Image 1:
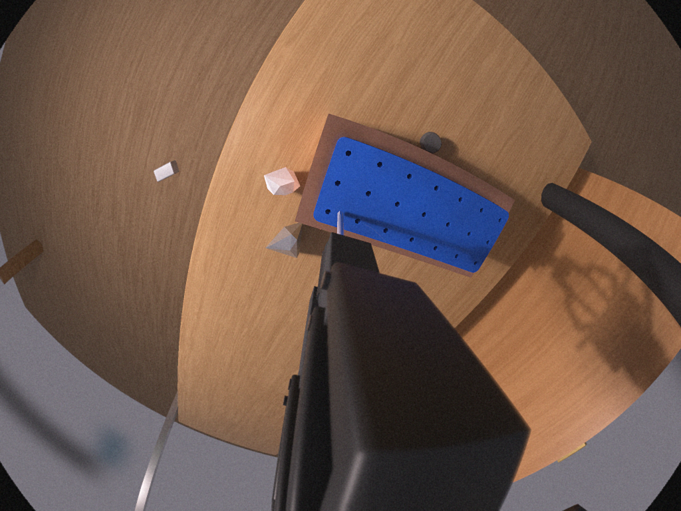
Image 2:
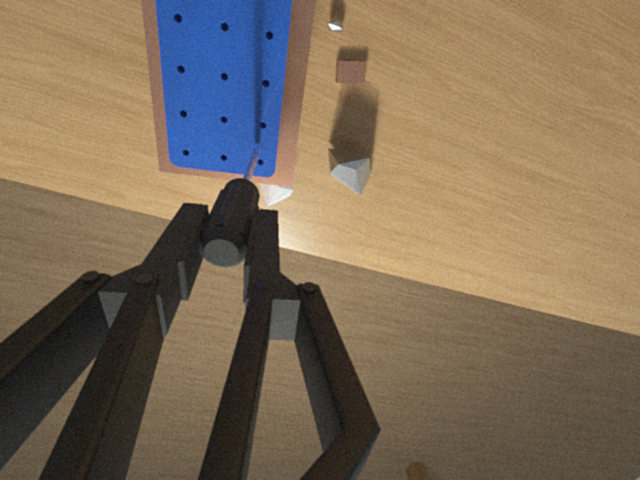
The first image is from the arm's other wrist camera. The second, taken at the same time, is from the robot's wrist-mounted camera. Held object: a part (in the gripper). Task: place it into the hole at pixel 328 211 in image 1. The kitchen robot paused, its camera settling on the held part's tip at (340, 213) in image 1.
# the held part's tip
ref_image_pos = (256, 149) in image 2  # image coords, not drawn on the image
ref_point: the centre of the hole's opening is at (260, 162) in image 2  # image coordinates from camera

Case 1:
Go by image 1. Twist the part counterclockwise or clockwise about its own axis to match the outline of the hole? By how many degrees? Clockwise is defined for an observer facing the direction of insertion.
Unclear from this view: probably between 20° clockwise and 17° counterclockwise. I'd look again from closer, or from another side.
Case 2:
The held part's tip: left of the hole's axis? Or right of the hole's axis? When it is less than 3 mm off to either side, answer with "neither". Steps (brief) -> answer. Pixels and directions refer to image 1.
Tip at (340, 213), hole at (328, 211)
Gap along the axis ≈ 3.0 mm
Pushed straight in, it lands at (340, 212)
Its miss has a component of 12.3 px right
Scale that way ≈ 1.14 px/mm
Offset = 12.3 / 1.14 = 10.8 mm
Answer: right
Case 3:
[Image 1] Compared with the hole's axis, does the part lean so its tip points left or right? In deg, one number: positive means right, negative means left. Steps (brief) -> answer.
Tip at (340, 213)
30 mm back along its center line: (340, 225)
If it were straight, that would be at (340, 226)
The difference has a component of 0.0 px right
At about 1.32 px/mm, that's 0.0 / 1.32 = 0.0 mm
Its rear end leans asin(0.0 / 30) = 0° that way
Answer: 0
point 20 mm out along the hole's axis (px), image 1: (327, 219)
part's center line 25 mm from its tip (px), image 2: (252, 162)
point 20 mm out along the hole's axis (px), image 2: (258, 172)
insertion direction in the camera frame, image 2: [-0.08, -0.55, 0.83]
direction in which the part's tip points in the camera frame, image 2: [-0.05, -0.55, 0.84]
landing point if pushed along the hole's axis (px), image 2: (257, 148)
